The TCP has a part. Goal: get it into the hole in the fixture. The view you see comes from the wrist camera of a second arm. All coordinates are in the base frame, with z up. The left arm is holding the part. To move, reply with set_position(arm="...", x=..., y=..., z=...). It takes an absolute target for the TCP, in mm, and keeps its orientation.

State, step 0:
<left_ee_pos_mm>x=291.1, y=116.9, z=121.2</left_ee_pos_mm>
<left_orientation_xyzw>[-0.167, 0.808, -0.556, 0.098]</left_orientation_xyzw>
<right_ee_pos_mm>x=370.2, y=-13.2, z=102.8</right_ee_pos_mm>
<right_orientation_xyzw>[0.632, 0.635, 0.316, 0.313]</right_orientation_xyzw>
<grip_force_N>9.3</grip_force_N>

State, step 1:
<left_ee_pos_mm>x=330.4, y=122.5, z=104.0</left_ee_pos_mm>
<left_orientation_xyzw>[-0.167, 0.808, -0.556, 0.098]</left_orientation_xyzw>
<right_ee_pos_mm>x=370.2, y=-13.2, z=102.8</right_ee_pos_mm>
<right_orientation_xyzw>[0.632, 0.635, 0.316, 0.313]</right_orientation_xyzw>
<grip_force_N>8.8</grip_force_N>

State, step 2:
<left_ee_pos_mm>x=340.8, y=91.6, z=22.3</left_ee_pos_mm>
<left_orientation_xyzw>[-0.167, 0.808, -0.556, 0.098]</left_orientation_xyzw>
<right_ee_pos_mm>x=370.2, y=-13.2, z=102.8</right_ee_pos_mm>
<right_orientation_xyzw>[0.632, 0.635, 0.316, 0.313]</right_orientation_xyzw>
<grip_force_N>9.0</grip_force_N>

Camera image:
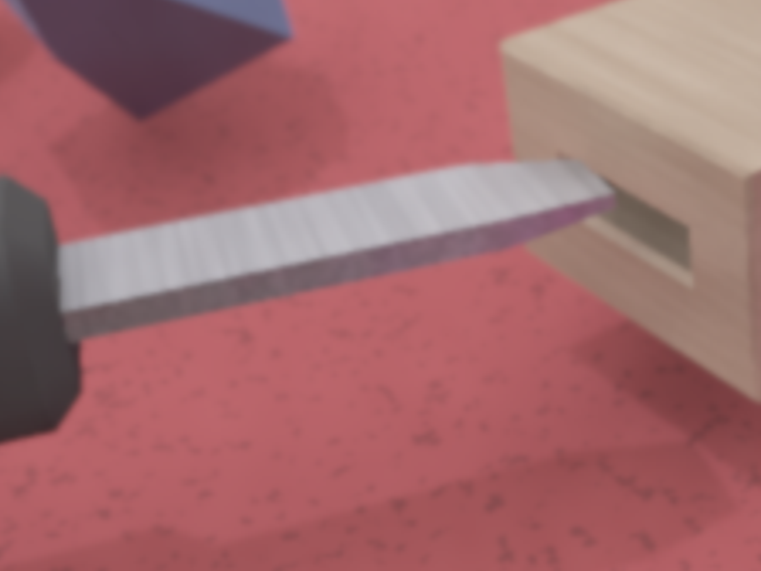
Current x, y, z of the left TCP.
x=340.8, y=91.6, z=22.3
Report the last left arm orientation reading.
[-0.167, 0.808, -0.556, 0.098]
